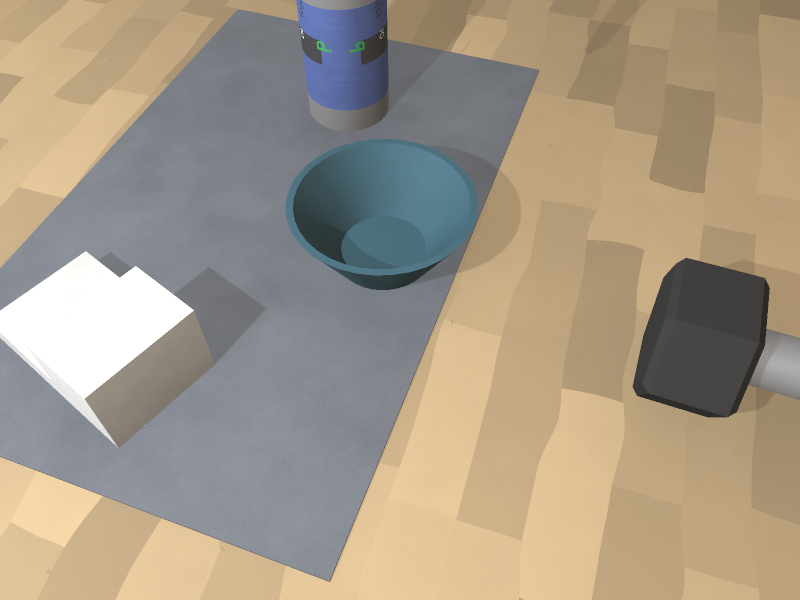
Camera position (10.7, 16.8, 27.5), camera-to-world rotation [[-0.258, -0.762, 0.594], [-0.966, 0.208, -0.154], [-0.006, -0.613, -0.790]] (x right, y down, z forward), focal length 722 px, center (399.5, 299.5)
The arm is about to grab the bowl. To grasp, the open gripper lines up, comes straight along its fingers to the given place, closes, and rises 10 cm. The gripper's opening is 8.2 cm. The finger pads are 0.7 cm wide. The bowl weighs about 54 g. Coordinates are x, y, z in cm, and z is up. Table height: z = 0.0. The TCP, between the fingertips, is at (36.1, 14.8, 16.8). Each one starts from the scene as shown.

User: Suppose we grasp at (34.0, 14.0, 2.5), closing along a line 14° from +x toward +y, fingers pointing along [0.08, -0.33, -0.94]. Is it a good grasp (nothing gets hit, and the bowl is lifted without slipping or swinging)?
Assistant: No.

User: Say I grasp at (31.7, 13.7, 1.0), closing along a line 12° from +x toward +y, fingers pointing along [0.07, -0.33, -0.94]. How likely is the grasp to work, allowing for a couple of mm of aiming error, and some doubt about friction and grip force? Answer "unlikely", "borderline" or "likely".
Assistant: unlikely
